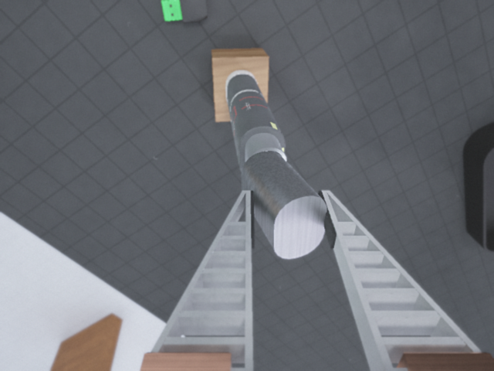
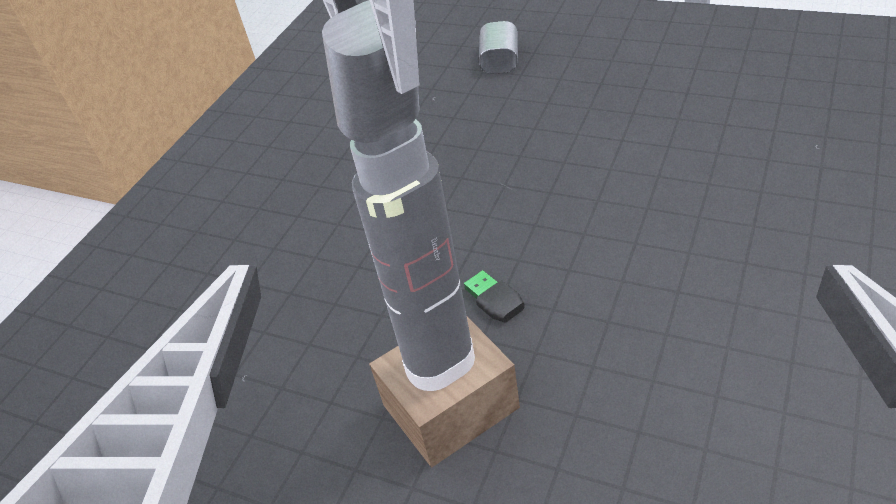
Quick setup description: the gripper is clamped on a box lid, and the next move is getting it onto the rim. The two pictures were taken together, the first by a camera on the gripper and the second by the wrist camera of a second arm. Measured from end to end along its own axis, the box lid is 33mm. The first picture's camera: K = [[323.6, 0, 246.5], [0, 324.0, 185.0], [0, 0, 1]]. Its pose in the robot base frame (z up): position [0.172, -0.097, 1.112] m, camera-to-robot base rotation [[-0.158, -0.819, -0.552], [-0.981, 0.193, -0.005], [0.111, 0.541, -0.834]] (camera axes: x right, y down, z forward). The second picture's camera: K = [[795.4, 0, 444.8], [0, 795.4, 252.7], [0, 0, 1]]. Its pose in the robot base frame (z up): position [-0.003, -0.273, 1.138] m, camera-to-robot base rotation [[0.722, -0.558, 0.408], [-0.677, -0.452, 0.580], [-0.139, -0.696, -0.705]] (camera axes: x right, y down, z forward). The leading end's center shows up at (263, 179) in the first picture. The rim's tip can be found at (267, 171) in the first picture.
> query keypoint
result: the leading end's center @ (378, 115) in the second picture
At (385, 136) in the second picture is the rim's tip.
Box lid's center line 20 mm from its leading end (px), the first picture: (283, 206)
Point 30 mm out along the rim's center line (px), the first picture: (281, 216)
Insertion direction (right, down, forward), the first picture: [-0.11, -0.54, 0.83]
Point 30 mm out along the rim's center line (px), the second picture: (364, 48)
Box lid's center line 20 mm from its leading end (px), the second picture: (372, 63)
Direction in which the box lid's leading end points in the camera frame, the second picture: [0.01, 0.57, 0.82]
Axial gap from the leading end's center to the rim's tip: 6.1 mm
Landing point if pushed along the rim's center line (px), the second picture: (382, 131)
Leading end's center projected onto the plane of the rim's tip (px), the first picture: (260, 171)
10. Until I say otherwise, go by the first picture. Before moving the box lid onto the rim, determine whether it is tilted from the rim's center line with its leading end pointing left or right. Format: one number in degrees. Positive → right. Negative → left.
-12
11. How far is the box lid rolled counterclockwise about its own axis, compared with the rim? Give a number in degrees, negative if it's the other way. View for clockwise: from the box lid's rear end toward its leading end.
2
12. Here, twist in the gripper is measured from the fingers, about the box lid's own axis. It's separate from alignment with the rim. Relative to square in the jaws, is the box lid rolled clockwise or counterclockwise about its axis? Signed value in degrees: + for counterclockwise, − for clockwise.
2
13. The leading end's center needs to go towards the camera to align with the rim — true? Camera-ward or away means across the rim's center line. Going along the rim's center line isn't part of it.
No
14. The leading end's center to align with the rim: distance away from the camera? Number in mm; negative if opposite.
1.1
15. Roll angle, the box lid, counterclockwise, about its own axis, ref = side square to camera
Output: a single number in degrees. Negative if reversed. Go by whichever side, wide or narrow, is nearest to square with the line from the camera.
-30
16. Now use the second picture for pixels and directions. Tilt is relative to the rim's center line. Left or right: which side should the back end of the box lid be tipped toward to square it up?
Left
